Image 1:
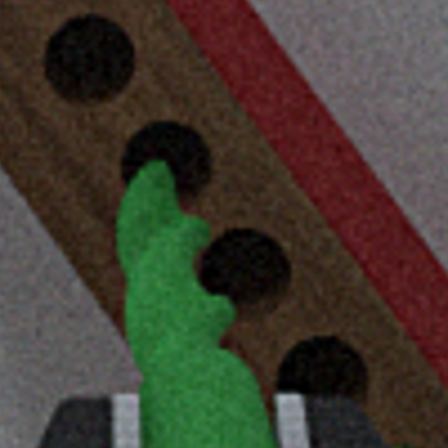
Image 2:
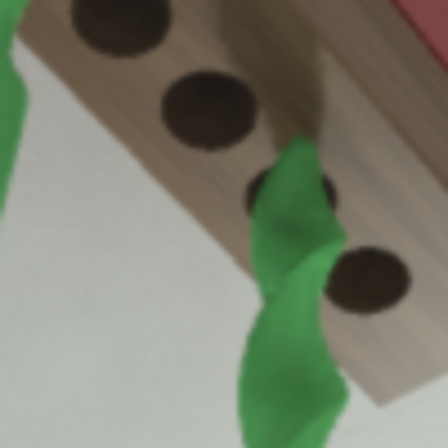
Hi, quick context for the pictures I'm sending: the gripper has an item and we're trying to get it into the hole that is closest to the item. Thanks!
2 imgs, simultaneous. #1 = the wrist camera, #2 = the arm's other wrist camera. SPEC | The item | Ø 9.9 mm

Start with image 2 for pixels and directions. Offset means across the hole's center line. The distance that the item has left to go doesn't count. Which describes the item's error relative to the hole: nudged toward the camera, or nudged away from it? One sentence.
It's nudged toward the camera.
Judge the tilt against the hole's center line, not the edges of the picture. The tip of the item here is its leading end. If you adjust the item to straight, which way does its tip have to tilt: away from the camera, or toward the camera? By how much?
Toward the camera, 6 degrees
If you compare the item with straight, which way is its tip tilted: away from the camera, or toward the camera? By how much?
Away from the camera, 6 degrees
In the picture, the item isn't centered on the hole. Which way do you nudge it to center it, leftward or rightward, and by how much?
Leftward, 1.1 mm
